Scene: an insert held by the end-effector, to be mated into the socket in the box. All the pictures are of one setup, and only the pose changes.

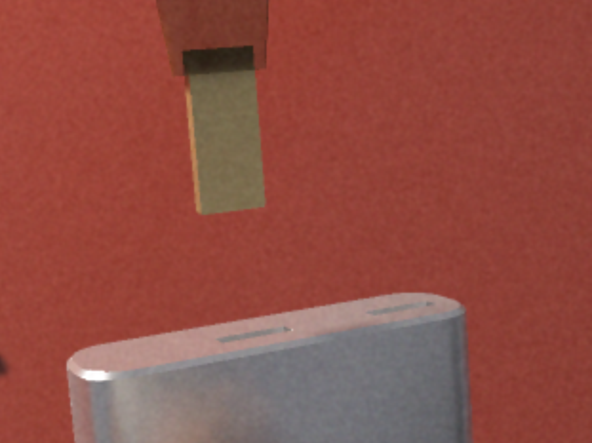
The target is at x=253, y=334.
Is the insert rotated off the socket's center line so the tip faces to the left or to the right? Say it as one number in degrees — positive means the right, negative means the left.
0.0
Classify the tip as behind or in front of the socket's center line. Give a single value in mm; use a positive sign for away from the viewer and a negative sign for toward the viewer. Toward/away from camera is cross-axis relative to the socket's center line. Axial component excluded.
1.0
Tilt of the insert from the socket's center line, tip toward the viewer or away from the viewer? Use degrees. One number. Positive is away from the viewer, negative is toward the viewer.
0.0
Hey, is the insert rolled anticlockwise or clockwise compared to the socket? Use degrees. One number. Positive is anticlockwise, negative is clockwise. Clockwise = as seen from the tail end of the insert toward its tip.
0.2
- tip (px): x=231, y=210
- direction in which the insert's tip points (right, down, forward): [0.08, 0.99, 0.14]

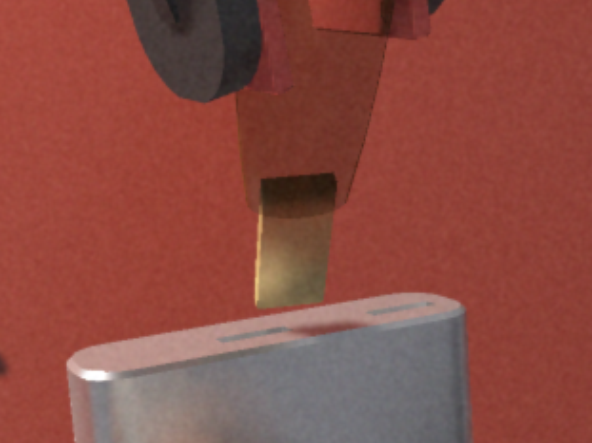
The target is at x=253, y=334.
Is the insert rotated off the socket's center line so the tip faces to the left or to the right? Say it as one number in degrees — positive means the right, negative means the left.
-5.8
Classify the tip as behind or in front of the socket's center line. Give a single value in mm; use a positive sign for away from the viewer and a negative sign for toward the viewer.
2.3
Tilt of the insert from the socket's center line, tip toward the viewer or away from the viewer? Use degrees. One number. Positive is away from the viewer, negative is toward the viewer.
34.3
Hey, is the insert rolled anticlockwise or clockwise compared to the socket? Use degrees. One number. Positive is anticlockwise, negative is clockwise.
-13.0
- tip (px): x=288, y=301
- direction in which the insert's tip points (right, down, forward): [-0.03, 0.74, 0.67]

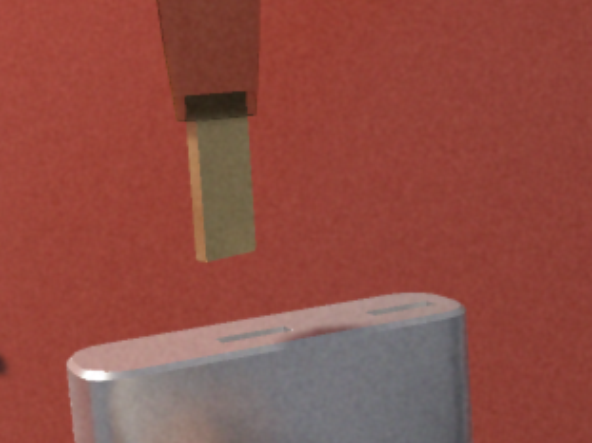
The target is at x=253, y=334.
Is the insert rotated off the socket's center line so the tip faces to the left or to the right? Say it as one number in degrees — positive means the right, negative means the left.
-1.0
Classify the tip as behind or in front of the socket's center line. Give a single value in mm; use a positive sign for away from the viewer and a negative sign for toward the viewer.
-0.6
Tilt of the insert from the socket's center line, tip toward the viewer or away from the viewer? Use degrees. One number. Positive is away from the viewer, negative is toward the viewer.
0.3
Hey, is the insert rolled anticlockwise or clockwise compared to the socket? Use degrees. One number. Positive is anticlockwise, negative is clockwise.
23.0
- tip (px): x=226, y=255
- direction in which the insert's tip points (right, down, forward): [0.06, 0.99, 0.14]

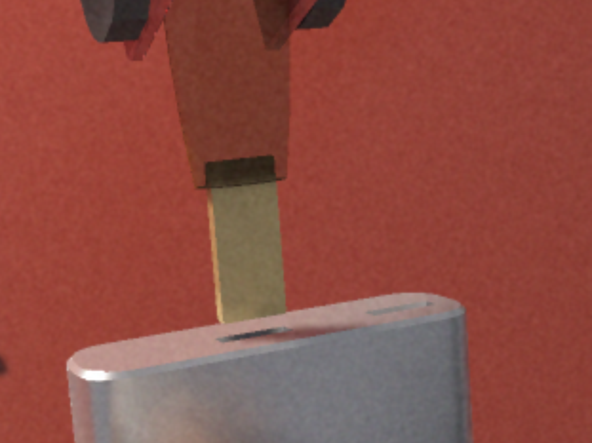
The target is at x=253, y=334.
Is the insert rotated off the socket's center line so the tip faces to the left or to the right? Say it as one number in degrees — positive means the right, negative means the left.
0.0
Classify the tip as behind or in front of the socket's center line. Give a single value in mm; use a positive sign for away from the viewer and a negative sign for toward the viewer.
0.0
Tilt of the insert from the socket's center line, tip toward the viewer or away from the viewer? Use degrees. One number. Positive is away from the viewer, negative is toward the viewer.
0.0
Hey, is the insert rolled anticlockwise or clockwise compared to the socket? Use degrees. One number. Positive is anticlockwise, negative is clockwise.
0.0
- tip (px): x=252, y=317
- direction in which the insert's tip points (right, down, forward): [0.08, 0.99, 0.14]

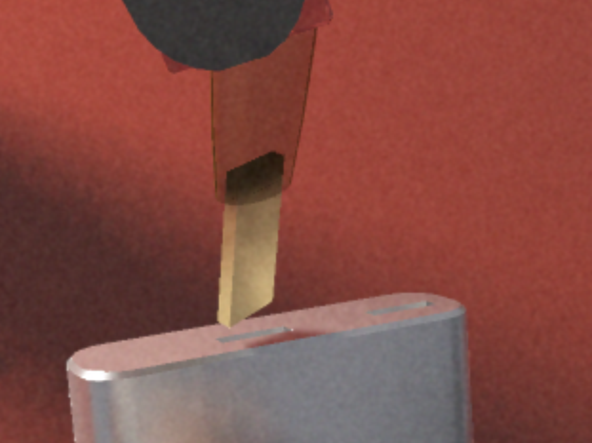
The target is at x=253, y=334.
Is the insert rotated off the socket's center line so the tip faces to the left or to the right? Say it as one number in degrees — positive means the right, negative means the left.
-7.6
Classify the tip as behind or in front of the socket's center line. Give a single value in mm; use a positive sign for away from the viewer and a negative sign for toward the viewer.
-2.4
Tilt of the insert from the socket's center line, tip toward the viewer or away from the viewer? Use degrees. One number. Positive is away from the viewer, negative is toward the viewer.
19.4
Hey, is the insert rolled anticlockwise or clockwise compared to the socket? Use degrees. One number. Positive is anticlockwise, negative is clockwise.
29.5
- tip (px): x=245, y=312
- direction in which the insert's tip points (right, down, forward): [-0.06, 0.89, 0.46]

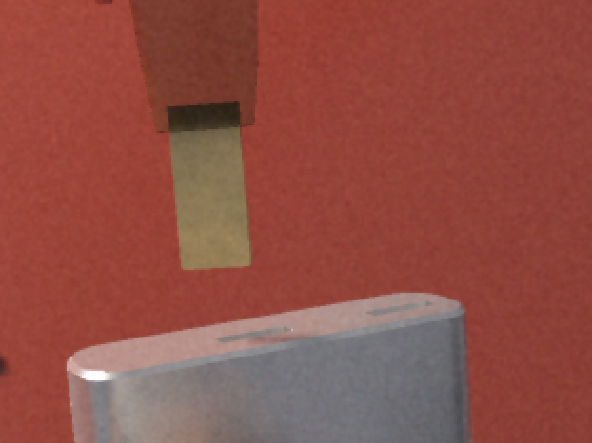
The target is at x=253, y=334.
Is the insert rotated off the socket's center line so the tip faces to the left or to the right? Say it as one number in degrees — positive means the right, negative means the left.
0.0
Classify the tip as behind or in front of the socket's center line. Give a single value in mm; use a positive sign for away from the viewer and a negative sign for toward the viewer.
-1.6
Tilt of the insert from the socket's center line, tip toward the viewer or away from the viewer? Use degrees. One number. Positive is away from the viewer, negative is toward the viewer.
0.0
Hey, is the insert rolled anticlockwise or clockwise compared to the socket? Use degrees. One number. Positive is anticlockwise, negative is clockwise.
-29.1
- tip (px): x=217, y=266
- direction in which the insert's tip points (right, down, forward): [0.08, 0.99, 0.14]

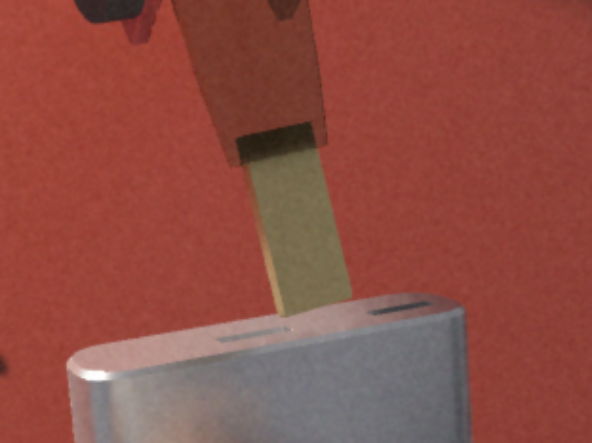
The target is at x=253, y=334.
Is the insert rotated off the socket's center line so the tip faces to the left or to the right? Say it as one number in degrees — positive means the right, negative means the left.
9.2
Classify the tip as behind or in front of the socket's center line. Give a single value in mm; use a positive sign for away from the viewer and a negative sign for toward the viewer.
-16.1
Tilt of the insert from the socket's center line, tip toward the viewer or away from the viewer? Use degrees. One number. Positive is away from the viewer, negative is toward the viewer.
-6.4
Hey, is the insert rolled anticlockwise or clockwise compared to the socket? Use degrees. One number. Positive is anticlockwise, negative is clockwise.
3.6
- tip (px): x=316, y=307
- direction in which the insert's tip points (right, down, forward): [0.24, 0.97, 0.02]

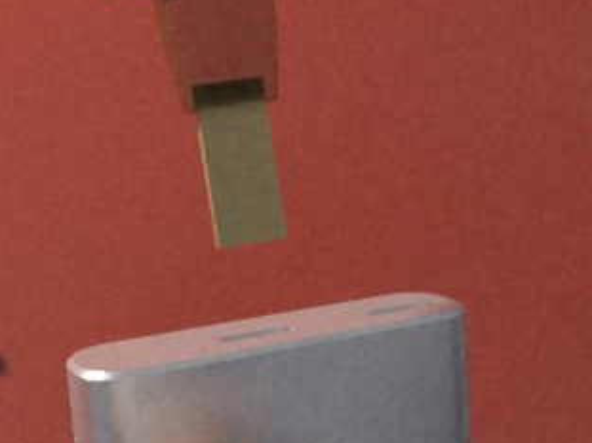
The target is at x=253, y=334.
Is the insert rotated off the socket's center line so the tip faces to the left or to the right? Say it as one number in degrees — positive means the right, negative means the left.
4.3
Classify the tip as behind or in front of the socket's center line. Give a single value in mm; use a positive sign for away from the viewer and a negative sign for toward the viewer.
-2.0
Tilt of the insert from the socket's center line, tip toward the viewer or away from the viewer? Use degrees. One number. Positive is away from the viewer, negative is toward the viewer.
-7.2
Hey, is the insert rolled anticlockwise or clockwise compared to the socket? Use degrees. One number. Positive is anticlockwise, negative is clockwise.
-9.3
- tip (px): x=252, y=243
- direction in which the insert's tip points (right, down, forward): [0.16, 0.99, 0.01]
